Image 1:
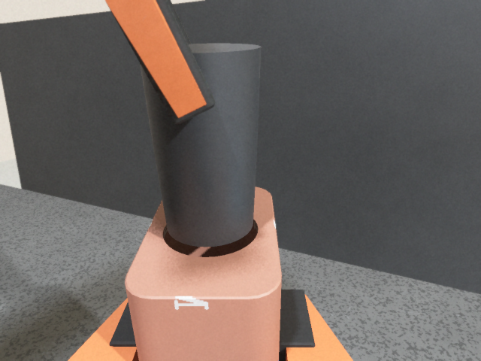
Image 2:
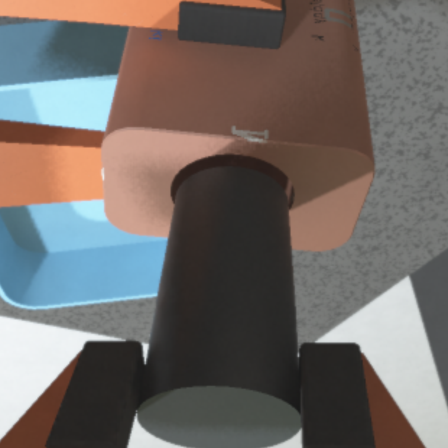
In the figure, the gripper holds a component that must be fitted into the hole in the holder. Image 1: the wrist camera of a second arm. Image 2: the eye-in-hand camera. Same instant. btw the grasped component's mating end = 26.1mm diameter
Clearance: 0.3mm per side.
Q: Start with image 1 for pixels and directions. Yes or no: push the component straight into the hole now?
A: Yes. It's lined up and straight, so slide it straight in.

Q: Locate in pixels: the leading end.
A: (210, 222)

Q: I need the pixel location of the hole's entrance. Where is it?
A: (210, 228)

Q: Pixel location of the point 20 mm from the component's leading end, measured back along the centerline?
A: (206, 154)

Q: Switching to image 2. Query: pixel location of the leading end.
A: (231, 203)

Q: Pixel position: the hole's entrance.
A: (232, 195)

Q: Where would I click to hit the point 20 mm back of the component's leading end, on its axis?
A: (227, 285)

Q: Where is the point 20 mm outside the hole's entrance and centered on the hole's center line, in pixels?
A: (227, 276)

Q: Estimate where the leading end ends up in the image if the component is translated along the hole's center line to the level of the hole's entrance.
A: (232, 195)

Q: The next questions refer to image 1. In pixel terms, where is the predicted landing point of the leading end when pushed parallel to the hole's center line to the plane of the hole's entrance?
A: (210, 228)
